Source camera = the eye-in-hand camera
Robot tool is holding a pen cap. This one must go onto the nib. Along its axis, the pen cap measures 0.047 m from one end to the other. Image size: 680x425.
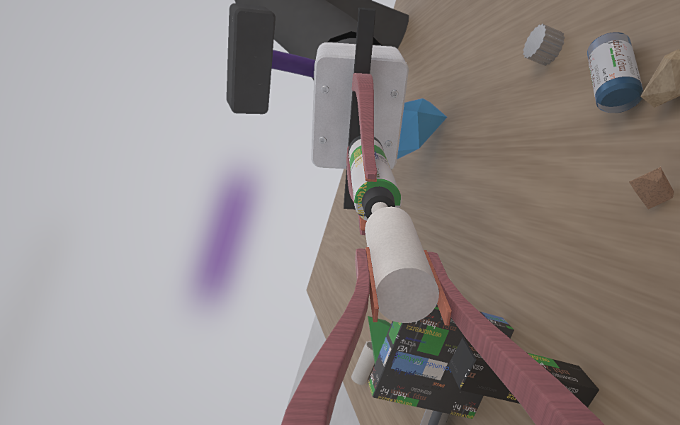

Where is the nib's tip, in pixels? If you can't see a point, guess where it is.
[381, 215]
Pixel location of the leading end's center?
[389, 228]
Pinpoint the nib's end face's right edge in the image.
[386, 214]
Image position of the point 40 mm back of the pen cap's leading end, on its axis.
[403, 284]
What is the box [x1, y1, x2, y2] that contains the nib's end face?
[376, 210, 386, 220]
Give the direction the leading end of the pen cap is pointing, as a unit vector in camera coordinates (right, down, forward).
[-0.01, -0.37, 0.93]
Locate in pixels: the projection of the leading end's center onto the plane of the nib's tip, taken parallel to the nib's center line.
[386, 217]
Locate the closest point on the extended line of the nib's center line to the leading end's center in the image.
[384, 226]
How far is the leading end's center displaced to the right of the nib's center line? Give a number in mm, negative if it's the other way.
1.6
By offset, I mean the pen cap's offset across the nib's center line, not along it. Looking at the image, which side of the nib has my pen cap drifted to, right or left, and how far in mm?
Right, 1.6 mm
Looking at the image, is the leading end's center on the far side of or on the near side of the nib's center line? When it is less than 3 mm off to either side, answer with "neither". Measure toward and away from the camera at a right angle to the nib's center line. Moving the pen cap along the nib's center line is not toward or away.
neither
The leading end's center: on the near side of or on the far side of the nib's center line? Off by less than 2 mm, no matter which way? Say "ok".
ok
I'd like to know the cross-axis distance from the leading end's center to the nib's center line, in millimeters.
2.1 mm
